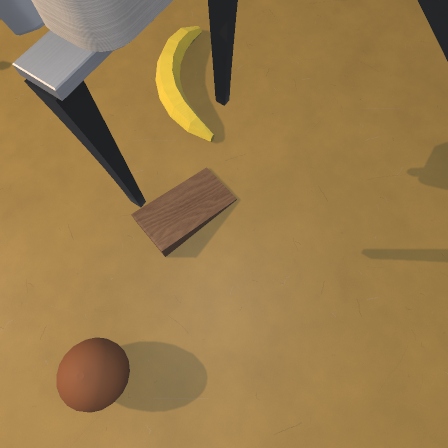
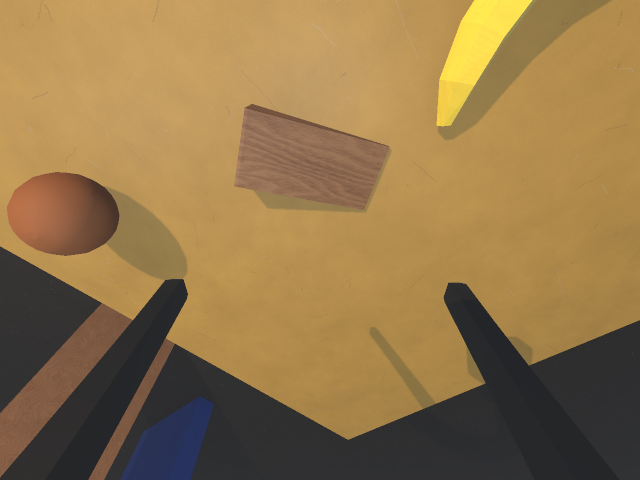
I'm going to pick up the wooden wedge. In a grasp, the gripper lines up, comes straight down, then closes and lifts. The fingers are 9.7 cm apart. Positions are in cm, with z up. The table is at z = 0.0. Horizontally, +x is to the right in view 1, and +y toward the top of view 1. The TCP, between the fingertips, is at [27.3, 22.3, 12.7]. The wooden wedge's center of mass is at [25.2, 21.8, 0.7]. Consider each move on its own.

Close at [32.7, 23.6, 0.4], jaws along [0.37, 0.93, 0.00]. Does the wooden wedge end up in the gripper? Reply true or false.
false

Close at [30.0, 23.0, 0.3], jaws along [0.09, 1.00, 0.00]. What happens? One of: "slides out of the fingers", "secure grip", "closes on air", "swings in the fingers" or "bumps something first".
slides out of the fingers

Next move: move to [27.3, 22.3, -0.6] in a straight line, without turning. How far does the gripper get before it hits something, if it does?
About 10.6 cm

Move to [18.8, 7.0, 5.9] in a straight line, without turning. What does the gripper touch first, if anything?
Nothing

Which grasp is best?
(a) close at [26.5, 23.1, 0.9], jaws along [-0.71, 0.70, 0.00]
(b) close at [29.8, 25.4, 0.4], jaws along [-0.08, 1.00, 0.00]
(a)

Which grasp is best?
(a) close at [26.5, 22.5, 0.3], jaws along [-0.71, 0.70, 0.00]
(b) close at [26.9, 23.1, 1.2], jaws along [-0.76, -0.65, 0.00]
(a)
